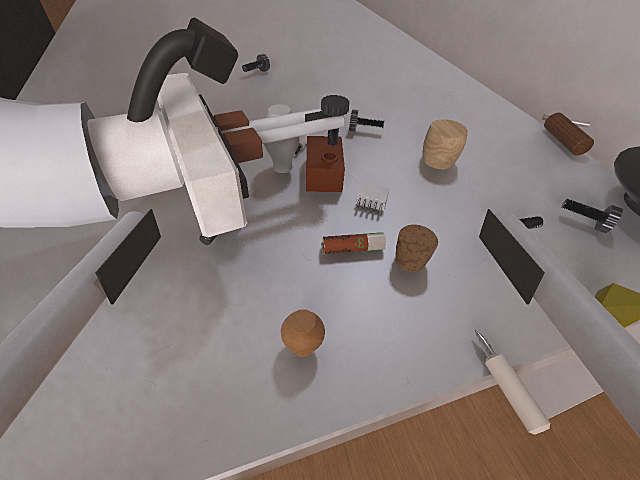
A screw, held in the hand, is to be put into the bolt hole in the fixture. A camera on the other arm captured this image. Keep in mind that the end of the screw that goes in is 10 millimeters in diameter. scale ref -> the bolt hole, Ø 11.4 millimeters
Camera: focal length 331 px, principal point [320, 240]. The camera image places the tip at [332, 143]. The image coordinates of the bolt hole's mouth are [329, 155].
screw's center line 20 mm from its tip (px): [333, 122]
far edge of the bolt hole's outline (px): [330, 152]
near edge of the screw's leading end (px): [332, 145]
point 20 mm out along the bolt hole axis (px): [331, 136]
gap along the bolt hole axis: 11.3 mm
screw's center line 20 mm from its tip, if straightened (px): [333, 122]
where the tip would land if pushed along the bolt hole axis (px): [331, 153]
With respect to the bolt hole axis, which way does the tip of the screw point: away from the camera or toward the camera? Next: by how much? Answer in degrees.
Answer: 0°
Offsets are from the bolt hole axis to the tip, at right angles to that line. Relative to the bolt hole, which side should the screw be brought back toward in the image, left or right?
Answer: Left
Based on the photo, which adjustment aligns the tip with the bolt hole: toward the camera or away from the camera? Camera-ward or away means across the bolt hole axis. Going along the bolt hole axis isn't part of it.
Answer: toward
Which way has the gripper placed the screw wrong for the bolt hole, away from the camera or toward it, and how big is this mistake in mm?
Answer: Away from the camera, 4.0 mm.
